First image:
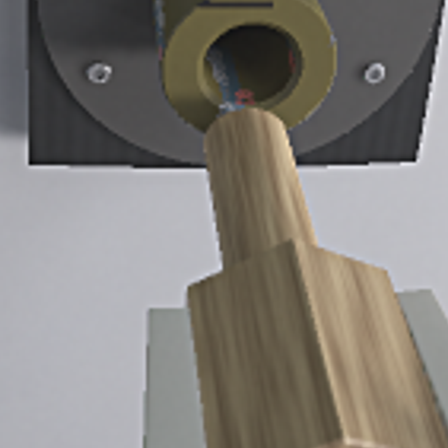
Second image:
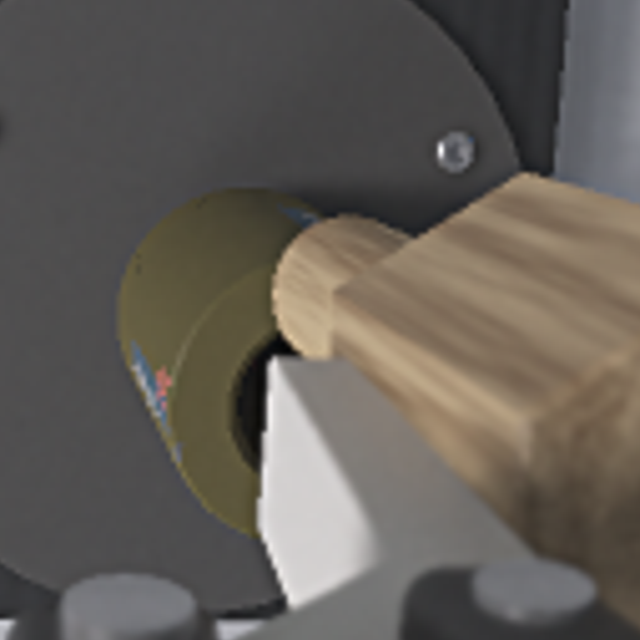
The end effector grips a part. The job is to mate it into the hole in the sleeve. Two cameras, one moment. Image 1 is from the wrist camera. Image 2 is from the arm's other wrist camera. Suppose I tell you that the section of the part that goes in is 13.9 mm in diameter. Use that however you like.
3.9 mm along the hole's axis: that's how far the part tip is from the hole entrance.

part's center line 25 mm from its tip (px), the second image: [436, 350]
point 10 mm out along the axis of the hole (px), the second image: [346, 438]
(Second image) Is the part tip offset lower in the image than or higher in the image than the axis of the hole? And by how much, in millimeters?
12 mm higher
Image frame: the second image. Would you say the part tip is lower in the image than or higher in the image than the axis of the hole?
higher
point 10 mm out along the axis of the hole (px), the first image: [258, 98]
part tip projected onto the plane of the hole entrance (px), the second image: [334, 281]
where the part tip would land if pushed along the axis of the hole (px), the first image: [242, 129]
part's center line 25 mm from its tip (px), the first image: [267, 242]
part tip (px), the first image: [245, 141]
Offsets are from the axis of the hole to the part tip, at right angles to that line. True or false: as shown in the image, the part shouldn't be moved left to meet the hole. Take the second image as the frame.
False
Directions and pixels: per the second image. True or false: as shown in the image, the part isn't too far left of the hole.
True
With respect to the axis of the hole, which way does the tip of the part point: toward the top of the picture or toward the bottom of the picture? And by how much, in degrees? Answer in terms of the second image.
3.9° down
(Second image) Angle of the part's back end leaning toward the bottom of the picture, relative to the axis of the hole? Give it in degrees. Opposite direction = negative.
-3.9
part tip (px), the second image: [345, 291]
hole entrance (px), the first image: [250, 68]
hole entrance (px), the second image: [317, 404]
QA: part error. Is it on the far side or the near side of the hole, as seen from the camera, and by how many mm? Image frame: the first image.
Far side, 11 mm
